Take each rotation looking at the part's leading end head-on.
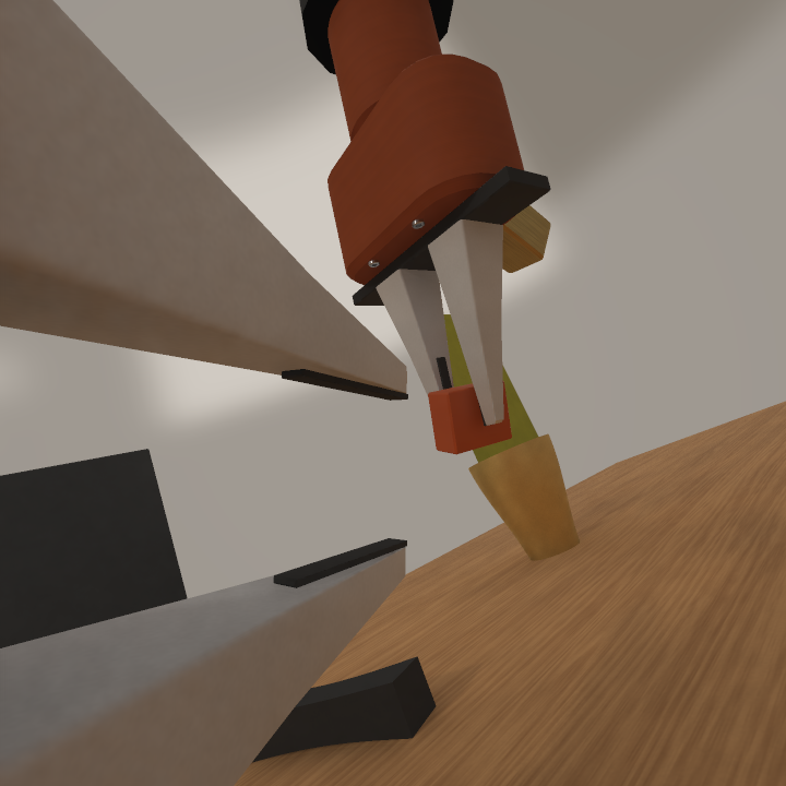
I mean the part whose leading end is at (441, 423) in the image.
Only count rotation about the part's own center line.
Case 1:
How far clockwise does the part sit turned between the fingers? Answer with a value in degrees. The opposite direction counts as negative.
+10.8

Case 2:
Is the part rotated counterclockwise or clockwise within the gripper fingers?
Clockwise

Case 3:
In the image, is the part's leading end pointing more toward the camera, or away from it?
Toward
